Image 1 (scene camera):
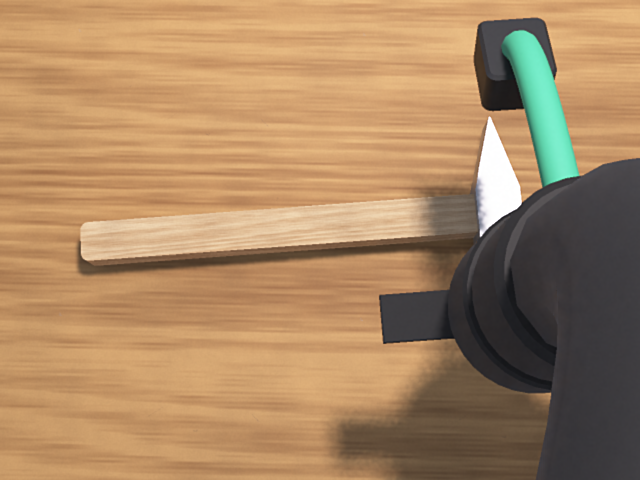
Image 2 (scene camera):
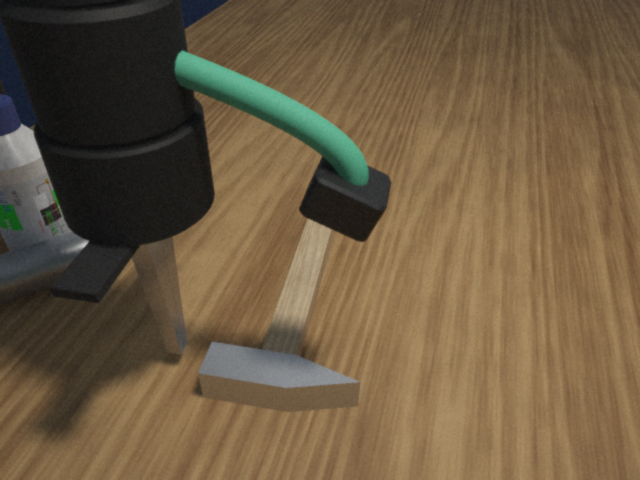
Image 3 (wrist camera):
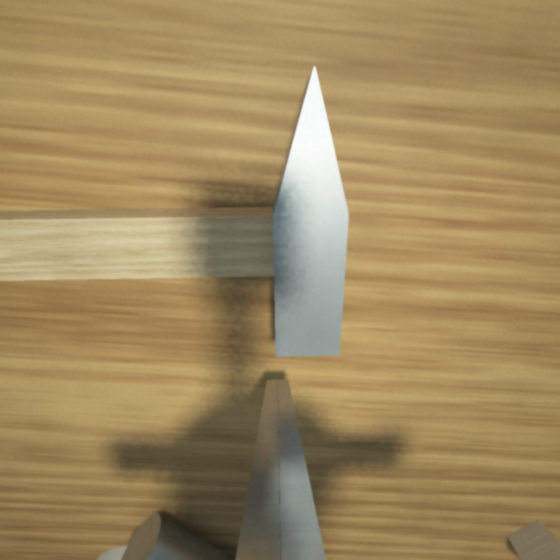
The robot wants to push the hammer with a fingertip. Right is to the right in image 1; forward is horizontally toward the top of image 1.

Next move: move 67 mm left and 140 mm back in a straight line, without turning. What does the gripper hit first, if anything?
The steel rod
